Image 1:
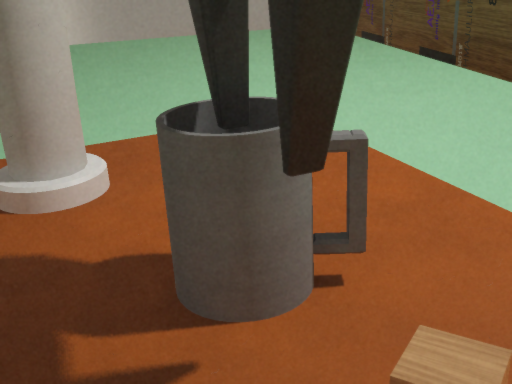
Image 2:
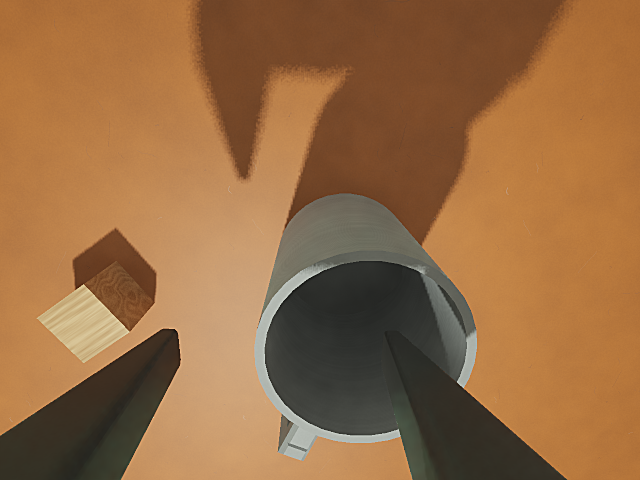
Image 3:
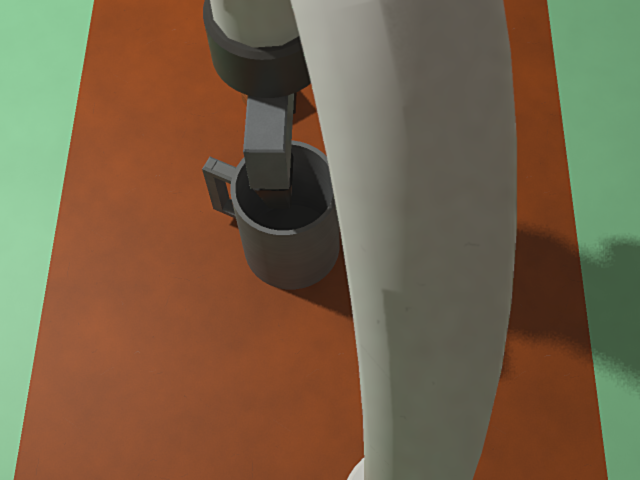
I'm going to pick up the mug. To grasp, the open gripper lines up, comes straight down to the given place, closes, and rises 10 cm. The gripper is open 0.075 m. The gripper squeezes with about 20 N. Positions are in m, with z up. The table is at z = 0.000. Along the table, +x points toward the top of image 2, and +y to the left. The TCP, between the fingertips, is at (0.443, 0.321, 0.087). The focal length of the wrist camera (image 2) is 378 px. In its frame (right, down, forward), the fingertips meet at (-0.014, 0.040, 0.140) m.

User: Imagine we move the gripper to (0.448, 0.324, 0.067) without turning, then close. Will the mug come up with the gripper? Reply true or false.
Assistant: true
